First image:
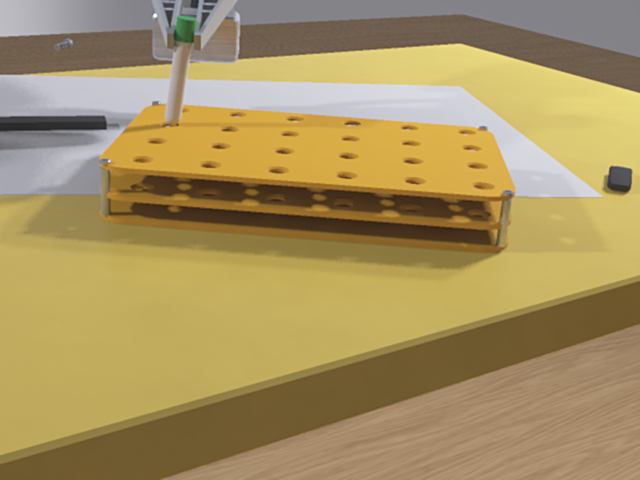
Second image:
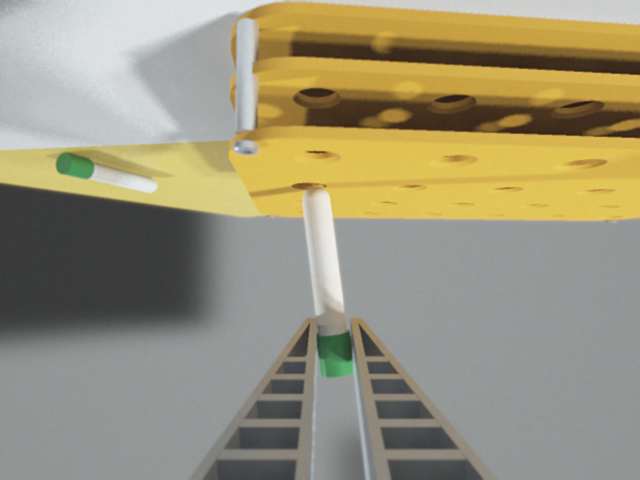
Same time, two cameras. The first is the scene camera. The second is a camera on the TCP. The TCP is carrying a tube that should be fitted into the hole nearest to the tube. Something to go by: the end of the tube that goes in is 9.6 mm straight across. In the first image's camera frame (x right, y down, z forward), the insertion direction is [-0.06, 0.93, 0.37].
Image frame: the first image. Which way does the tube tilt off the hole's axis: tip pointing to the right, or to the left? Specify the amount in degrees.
Left, 7.2 deg
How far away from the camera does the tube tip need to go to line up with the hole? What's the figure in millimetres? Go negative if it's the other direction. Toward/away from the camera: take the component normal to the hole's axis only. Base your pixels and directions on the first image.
0.0
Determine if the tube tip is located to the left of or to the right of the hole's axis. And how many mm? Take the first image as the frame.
Right, 1.9 mm
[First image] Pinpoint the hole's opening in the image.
[168, 124]
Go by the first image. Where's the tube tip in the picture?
[172, 124]
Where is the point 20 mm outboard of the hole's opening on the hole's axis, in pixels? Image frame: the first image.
[168, 91]
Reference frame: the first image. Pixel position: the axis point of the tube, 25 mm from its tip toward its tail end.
[177, 83]
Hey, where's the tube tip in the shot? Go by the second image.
[314, 186]
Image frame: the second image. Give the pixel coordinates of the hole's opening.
[308, 186]
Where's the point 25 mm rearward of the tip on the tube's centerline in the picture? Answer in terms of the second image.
[323, 258]
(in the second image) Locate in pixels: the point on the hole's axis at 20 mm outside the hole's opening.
[308, 244]
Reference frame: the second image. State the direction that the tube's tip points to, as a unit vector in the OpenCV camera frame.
[-0.12, -0.99, 0.08]
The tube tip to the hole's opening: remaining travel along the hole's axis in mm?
0.3 mm
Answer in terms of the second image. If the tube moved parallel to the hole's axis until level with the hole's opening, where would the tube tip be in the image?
[314, 186]
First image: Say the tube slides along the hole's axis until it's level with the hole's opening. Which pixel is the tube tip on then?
[172, 124]
